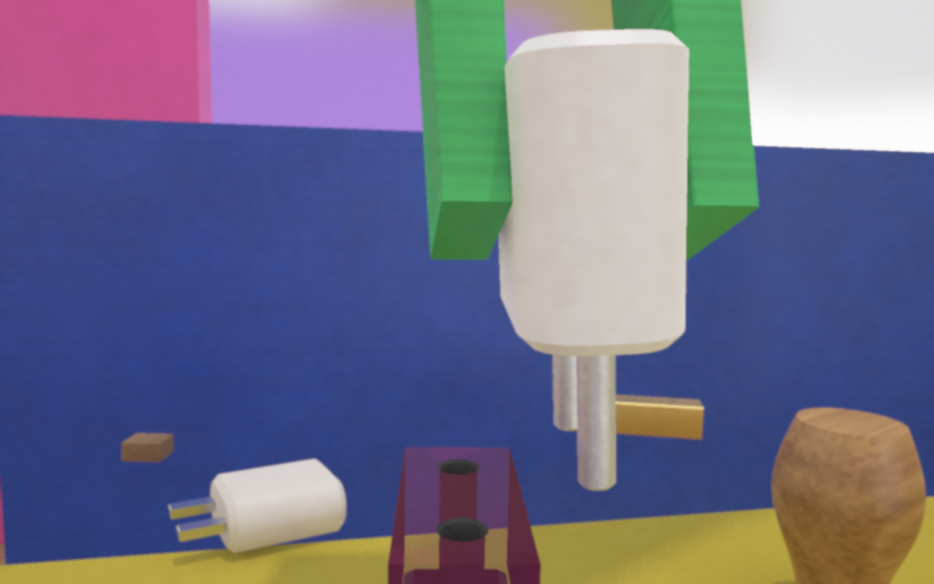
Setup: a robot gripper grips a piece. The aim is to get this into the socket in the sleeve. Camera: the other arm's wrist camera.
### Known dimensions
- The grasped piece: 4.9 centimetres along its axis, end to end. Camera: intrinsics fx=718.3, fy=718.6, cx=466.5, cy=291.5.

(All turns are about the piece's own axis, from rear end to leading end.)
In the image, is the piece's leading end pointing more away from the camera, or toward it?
away
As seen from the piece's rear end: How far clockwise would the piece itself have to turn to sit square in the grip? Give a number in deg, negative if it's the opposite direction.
-4
